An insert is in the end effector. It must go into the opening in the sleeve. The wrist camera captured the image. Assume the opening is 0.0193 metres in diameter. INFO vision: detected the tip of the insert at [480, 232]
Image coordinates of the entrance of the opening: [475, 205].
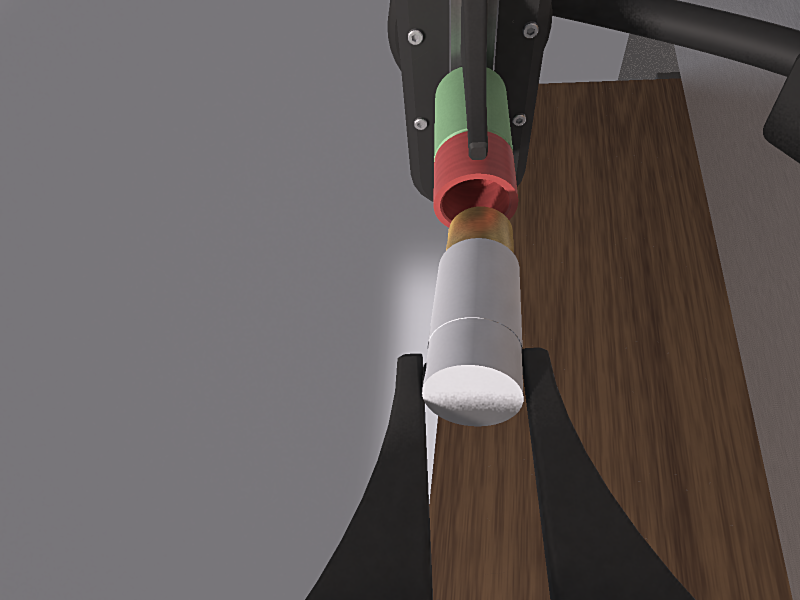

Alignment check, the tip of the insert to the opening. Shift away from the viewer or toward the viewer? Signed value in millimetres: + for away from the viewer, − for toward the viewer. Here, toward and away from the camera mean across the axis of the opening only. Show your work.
Tip at [480, 232], opening at [475, 205]
Gap along the axis ≈ 8.8 mm
Pushed straight in, it lands at [479, 209]
Its miss has a component of 4.2 px away from the viewer
Scale that way ≈ 2.43 px/mm
Offset = 4.2 / 2.43 = 1.7 mm
Answer: -1.7
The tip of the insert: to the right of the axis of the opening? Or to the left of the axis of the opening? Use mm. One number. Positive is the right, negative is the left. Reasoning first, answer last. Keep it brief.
Tip at [480, 232], opening at [475, 205]
Gap along the axis ≈ 8.8 mm
Pushed straight in, it lands at [479, 209]
Its miss has a component of 3.6 px to the right
Scale that way ≈ 3.5 px/mm
Offset = 3.6 / 3.5 = 1.0 mm
Answer: 1.0
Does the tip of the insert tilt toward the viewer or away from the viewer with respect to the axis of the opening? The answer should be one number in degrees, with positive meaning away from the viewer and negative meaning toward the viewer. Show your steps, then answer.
If it were straight, the insert would be seen about 49° from end-on
It's seen about 35° from end-on
Its tail end leans 49 - 35 = 14° toward the viewer, so its tip points away from the viewer
Answer: 14
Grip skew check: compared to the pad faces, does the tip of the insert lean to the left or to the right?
Right
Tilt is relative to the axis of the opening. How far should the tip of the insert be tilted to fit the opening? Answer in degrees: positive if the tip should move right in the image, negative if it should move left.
-3°
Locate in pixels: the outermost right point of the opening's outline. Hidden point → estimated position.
[509, 202]
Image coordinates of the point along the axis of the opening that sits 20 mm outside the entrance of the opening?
[478, 260]
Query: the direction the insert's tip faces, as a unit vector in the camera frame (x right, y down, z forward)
[0.14, -0.68, 0.72]
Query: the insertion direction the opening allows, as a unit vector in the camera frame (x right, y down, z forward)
[0.05, -0.83, 0.55]
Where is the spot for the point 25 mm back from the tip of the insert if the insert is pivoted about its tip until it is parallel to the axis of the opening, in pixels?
[484, 306]
